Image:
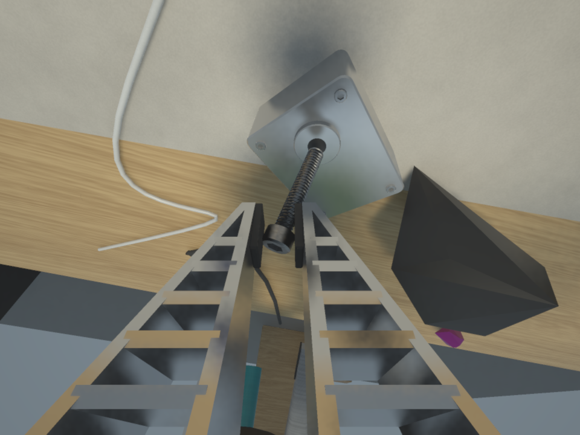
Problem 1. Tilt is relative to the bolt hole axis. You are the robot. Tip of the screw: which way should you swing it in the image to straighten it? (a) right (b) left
b
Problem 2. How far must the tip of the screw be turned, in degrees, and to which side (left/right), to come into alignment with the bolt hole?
16 degrees, left
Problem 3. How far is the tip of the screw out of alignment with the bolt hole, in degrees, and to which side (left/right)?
16 degrees, right
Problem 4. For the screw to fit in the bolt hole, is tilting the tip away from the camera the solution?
Yes
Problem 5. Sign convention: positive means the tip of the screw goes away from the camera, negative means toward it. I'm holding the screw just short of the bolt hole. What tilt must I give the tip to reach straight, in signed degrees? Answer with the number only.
11
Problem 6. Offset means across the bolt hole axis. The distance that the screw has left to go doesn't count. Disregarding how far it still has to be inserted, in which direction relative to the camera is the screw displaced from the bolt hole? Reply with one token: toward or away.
toward
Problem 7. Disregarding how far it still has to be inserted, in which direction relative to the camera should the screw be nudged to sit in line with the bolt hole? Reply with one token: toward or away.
away
